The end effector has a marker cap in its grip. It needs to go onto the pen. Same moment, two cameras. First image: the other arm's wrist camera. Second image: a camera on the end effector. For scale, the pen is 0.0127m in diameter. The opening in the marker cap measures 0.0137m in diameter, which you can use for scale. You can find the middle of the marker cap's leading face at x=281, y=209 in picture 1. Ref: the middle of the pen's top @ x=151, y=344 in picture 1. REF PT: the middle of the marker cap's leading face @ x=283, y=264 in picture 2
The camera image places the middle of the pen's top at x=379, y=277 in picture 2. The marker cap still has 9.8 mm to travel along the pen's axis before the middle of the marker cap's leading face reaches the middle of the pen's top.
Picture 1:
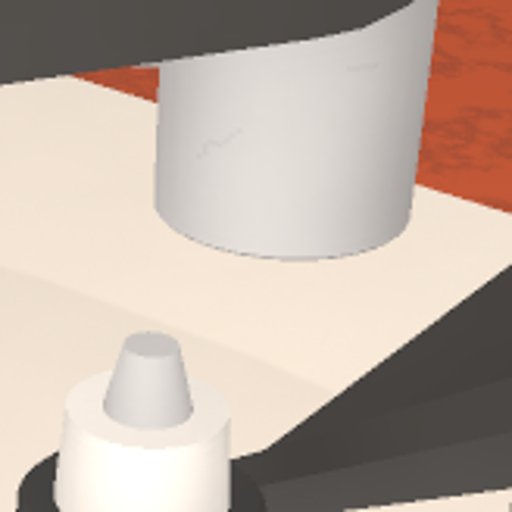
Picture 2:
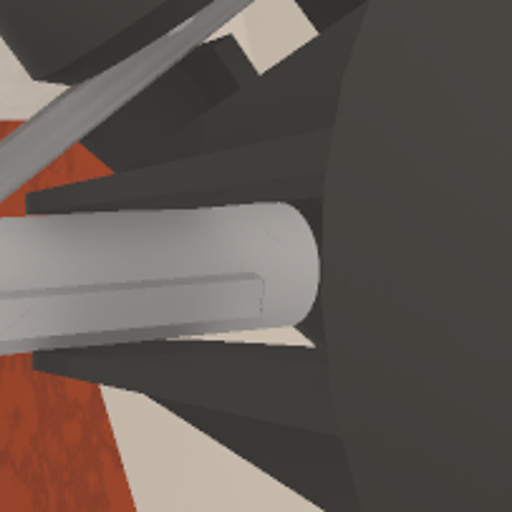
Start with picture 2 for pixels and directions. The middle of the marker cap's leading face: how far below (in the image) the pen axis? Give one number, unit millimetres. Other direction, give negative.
-2.5
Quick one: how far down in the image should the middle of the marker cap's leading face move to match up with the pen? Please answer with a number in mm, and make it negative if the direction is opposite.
2.5
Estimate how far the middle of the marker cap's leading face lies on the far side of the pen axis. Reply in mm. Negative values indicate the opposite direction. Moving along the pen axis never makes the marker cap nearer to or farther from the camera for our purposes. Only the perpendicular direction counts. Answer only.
7.5
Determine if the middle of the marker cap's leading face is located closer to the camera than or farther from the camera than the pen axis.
farther
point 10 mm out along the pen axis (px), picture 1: x=160, y=205
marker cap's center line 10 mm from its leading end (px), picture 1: x=294, y=56
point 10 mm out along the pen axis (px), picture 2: x=316, y=281
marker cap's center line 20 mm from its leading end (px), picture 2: x=152, y=274
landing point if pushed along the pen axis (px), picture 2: x=343, y=261
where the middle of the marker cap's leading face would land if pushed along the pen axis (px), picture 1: x=266, y=344
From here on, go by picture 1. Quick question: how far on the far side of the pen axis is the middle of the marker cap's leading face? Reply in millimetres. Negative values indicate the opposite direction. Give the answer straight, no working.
1.3
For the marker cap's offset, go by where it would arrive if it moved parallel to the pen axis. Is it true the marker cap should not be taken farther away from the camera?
Yes
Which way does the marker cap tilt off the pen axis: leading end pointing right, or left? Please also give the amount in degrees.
1 degree right
